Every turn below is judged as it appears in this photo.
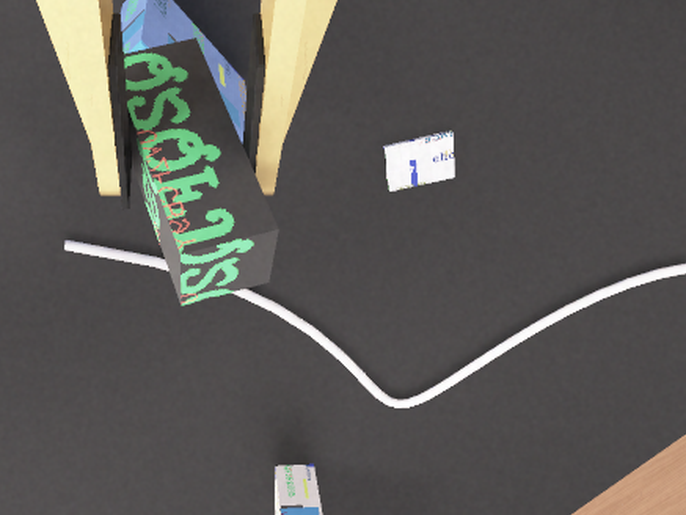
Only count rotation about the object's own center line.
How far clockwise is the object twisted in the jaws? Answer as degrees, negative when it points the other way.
-17
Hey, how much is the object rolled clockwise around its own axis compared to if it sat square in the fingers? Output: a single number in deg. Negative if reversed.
-17
